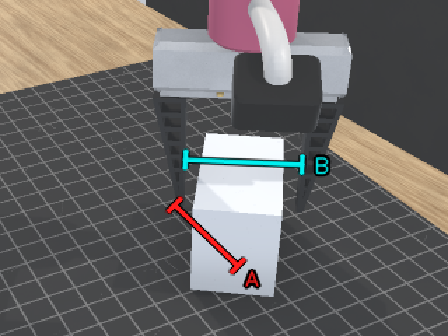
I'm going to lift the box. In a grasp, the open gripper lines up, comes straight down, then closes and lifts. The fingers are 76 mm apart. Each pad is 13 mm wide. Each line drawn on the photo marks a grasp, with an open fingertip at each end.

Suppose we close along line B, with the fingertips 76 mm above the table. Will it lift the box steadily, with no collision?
No.
